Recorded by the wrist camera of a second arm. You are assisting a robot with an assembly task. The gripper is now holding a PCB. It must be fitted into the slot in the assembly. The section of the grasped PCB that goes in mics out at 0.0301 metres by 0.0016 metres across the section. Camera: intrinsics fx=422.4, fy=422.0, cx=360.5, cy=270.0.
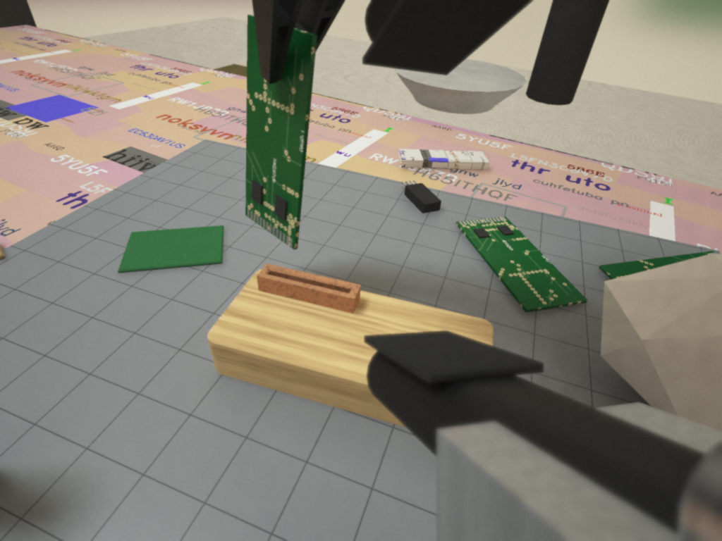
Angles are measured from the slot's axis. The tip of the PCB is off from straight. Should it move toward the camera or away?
away
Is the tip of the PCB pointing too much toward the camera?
Yes
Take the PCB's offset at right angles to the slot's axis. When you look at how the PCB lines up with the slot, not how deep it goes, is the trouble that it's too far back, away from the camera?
Yes
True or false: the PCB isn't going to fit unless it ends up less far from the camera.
True
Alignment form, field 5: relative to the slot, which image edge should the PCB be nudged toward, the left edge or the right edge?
Right edge
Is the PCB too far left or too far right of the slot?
left
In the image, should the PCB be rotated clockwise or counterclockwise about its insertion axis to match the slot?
counterclockwise
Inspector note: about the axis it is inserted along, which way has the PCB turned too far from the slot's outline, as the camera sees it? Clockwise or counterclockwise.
clockwise
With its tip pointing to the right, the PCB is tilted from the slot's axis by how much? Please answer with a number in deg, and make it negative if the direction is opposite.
-7
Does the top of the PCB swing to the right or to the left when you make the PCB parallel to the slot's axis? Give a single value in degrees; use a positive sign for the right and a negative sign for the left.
-7
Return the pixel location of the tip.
(270, 231)
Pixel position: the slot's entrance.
(308, 280)
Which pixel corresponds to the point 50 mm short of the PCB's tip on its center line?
(276, 94)
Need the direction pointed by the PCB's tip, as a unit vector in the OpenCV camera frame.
[-0.16, 0.81, 0.56]
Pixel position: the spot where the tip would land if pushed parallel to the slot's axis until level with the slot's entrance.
(271, 245)
